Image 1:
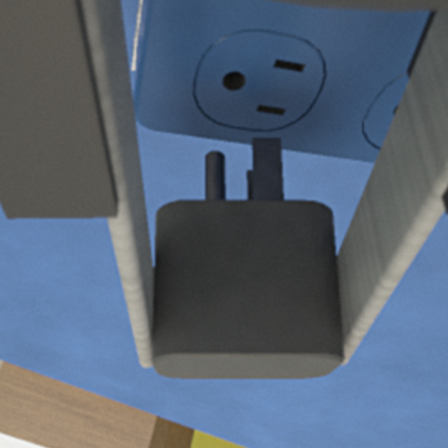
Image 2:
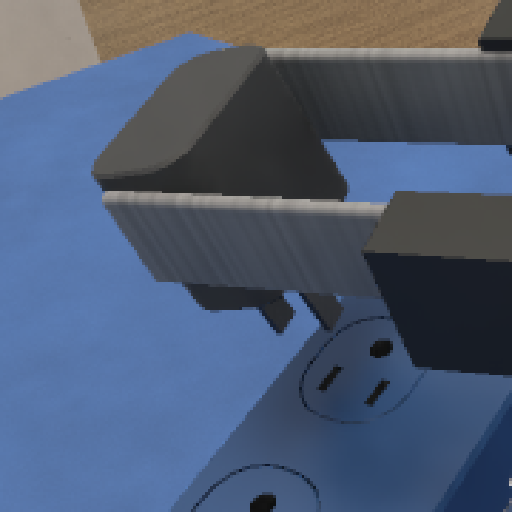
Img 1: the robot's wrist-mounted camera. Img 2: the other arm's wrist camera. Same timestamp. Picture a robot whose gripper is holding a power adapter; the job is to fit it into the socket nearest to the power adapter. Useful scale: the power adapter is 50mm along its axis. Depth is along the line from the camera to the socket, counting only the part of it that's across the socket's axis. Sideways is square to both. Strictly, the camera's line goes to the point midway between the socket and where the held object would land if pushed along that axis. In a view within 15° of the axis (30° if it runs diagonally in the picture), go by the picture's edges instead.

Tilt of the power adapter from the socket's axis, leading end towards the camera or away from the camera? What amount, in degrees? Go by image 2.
7.7° towards

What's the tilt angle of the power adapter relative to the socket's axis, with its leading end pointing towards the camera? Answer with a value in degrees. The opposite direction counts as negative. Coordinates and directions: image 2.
7.7

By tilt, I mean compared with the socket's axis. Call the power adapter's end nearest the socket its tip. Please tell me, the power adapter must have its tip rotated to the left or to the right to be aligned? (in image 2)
To the left.

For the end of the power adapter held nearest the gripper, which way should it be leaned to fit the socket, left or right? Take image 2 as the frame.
right

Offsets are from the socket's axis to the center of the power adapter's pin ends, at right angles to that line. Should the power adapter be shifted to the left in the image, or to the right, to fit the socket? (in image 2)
It should be shifted to the right.

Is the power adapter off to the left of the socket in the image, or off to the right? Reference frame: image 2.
It's off to the left.

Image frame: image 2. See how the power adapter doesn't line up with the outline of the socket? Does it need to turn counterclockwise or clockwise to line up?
clockwise

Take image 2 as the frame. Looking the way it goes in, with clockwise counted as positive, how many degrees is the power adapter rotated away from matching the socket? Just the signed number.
-11.6

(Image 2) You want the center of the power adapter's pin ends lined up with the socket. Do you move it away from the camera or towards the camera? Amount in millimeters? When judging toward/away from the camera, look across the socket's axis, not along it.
8 mm towards

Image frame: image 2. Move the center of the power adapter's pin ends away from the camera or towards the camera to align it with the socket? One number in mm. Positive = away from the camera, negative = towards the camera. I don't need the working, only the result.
-8
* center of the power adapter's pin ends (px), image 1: (240, 155)
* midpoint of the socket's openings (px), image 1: (258, 85)
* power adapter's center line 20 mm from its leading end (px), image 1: (242, 234)
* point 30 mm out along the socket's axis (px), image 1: (268, 187)
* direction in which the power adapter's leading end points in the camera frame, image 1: [0.00, -0.96, 0.29]
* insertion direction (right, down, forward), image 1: [-0.02, -0.89, 0.46]
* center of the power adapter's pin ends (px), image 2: (321, 305)
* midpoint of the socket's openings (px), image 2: (366, 367)
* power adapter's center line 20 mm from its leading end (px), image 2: (270, 233)
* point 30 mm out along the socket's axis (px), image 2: (315, 268)
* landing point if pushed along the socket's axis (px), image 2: (344, 349)
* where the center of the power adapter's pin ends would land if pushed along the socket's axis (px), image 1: (237, 110)

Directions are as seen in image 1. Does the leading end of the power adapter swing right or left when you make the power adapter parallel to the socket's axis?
left

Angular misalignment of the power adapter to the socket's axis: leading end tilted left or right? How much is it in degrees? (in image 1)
2.5° right
